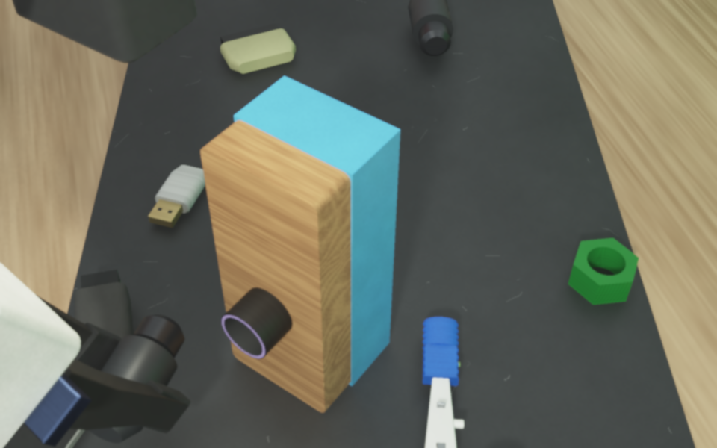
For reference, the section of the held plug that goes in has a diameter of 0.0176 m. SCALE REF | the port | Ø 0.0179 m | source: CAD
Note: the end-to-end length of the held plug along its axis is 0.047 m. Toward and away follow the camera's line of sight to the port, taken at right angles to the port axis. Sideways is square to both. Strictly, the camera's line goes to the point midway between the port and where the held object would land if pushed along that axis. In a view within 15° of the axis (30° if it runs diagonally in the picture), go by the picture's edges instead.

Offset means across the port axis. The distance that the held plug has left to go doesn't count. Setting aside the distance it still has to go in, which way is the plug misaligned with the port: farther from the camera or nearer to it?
Farther

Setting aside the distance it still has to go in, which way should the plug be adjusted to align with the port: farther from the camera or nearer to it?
Nearer

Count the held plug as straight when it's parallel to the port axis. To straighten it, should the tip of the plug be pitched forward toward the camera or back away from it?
The tip should be pitched forward toward the camera.

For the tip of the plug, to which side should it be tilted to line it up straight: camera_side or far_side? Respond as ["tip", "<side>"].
["tip", "camera_side"]

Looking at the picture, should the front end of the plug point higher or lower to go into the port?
lower

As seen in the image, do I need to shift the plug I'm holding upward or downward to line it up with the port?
downward
